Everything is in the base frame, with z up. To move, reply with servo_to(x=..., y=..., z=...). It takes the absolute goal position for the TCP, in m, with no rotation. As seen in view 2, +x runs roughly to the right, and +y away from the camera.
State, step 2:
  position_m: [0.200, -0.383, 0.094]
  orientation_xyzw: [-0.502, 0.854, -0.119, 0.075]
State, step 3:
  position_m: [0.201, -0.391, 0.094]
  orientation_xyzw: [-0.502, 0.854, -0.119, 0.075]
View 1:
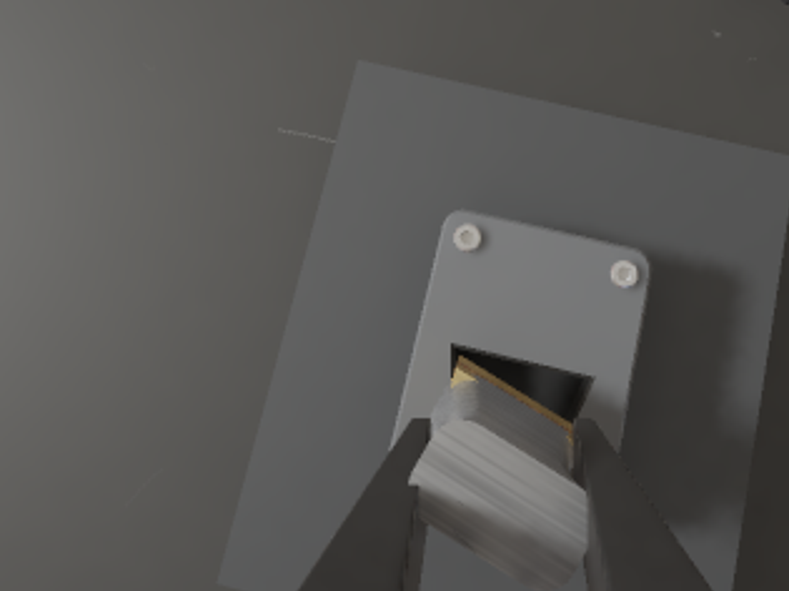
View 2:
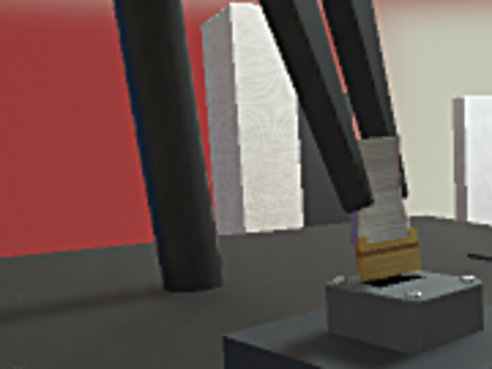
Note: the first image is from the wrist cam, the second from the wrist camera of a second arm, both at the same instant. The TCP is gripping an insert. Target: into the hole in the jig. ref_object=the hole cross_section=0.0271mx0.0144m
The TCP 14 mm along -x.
servo_to(x=0.187, y=-0.391, z=0.094)
